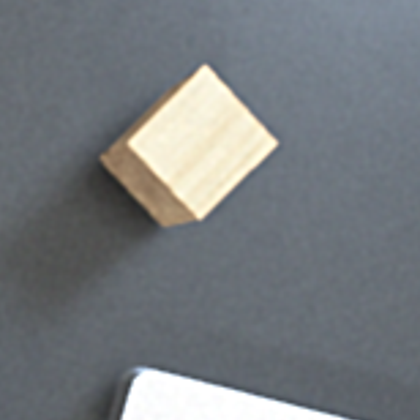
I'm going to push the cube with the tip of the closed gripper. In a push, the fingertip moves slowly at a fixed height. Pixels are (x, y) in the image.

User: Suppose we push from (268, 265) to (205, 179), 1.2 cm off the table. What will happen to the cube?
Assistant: It slides along with almost no turn.
